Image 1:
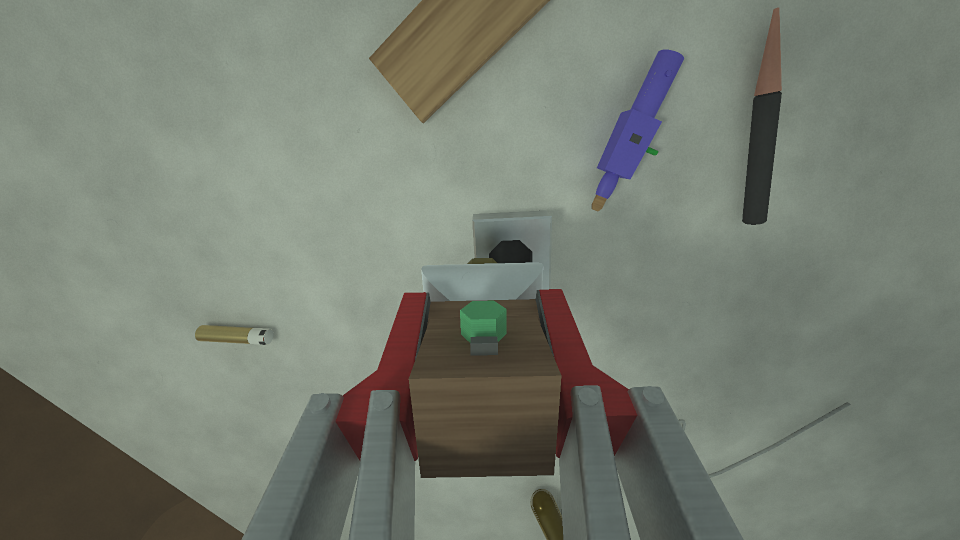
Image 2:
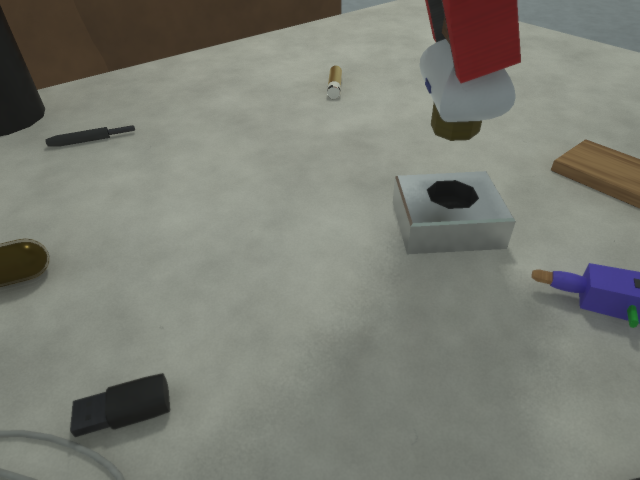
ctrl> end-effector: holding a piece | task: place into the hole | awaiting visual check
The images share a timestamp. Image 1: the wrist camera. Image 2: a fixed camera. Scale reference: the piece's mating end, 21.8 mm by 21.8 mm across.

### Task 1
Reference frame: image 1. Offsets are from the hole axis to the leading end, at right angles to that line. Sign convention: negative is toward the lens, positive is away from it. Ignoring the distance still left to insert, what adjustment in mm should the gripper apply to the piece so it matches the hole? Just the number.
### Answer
2.2
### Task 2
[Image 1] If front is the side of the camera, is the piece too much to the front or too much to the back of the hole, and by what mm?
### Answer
Too much to the front, 2.2 mm.
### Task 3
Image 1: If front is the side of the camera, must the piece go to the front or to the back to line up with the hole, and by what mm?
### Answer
To the back, 2.2 mm.
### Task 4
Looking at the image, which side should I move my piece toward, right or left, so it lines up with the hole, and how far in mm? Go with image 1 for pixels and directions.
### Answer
Right, 15.5 mm
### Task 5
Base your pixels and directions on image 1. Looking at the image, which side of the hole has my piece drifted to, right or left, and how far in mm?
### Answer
Left, 15.5 mm
